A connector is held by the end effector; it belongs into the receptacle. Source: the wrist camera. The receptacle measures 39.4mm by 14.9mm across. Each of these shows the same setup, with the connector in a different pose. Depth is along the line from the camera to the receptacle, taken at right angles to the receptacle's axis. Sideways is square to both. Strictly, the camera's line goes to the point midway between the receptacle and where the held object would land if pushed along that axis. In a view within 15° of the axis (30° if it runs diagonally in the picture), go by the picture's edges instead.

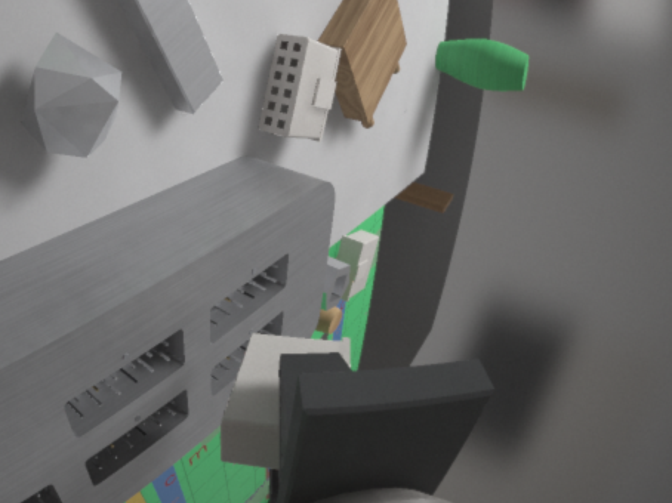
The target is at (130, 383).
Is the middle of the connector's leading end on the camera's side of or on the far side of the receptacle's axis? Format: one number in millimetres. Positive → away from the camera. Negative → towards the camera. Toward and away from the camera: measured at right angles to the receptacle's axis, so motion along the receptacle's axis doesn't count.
9

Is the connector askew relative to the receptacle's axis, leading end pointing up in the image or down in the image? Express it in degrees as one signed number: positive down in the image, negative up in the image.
25

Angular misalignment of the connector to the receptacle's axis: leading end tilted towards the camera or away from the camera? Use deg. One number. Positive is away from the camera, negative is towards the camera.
-13

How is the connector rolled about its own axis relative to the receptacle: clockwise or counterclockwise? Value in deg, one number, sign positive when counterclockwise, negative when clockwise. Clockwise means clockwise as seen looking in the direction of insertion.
-11

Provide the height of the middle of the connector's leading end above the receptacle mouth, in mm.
22 mm

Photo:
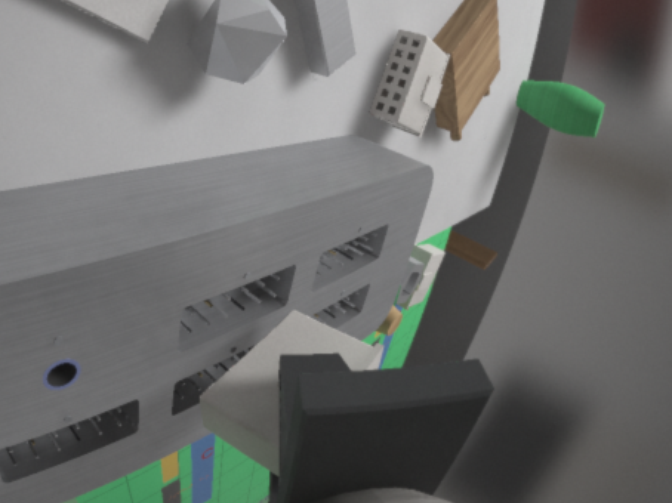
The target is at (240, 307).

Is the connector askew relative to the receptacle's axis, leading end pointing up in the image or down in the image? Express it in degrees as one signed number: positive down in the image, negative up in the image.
10

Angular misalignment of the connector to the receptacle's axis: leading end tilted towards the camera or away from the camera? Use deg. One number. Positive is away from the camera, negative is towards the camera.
-3

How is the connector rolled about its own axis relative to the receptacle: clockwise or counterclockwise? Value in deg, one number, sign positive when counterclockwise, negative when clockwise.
11

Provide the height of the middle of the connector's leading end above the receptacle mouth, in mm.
10 mm

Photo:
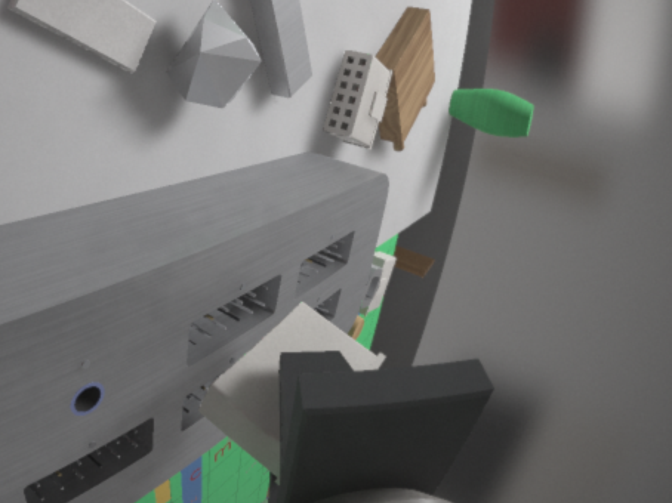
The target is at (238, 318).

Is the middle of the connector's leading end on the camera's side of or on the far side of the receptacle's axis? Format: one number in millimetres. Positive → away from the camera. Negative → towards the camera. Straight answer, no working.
-5

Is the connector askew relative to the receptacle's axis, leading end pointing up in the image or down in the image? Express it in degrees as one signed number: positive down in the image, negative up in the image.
-10

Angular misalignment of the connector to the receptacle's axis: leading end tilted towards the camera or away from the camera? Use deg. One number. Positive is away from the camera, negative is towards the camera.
-15

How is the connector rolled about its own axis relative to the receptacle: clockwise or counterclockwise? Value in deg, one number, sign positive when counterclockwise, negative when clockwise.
9

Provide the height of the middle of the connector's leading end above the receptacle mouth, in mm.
12 mm

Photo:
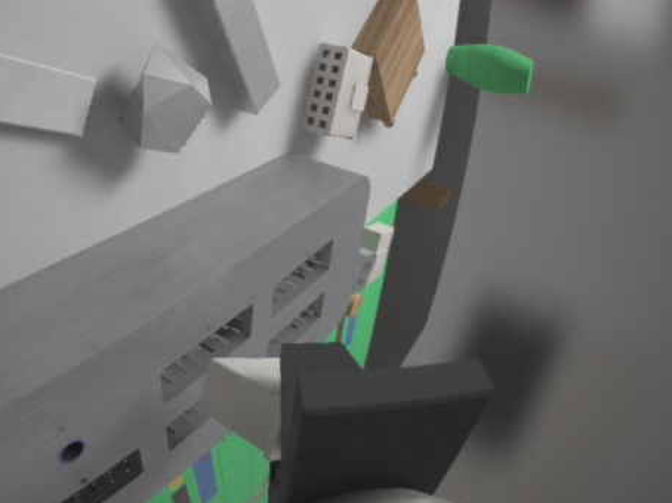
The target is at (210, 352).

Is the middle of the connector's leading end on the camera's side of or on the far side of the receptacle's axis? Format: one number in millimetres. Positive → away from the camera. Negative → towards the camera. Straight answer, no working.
0

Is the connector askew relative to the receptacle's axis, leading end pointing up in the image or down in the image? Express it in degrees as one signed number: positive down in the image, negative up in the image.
2

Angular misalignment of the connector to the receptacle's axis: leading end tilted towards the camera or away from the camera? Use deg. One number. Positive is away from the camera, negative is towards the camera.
18

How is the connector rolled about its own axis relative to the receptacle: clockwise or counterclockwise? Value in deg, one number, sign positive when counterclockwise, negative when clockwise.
-31

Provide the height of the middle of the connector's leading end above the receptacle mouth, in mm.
17 mm
